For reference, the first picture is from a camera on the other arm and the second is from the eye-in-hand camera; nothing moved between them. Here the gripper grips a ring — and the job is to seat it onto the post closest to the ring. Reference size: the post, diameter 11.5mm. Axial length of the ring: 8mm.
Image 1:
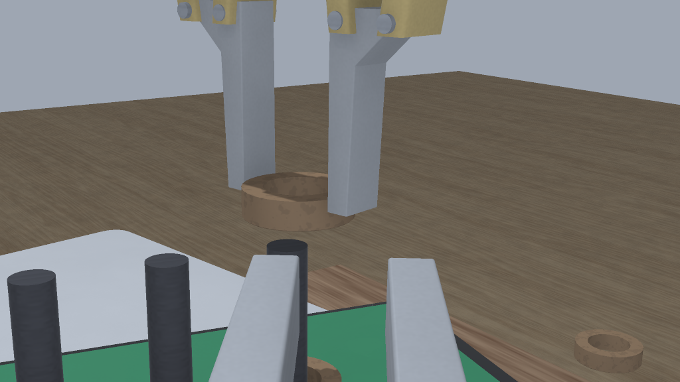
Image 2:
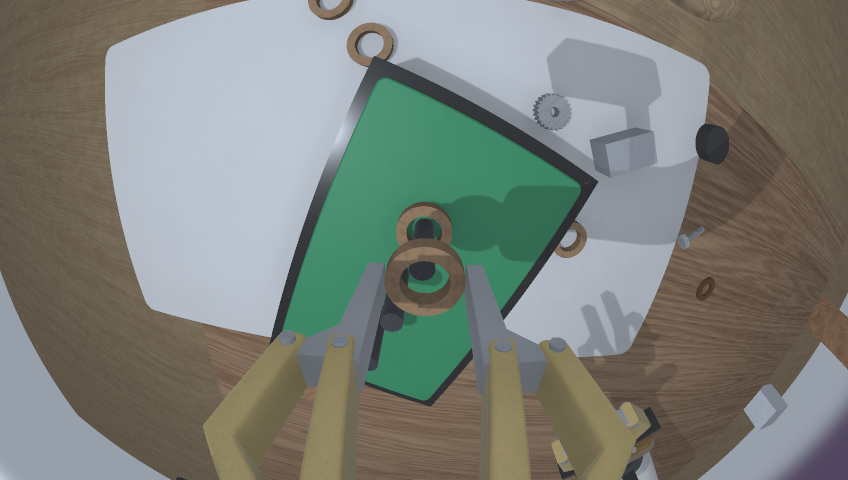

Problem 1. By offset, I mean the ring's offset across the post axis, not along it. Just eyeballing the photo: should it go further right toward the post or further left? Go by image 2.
It should go further left.
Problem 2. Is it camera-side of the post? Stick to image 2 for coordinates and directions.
Yes.
